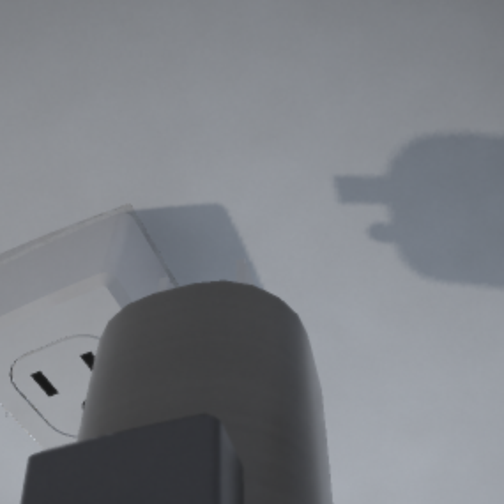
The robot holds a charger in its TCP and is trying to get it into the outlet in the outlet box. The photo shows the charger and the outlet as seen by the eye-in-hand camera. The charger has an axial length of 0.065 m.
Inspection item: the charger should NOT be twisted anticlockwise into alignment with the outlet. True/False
False

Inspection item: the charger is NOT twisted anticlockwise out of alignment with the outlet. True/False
True

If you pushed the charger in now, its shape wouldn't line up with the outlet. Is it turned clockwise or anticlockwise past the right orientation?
It's turned clockwise past it.

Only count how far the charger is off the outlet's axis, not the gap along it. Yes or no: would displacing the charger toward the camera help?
No

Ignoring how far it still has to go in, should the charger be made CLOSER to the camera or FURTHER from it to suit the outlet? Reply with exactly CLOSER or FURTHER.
FURTHER

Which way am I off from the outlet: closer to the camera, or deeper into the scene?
Closer to the camera.

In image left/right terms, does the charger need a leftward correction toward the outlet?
Yes
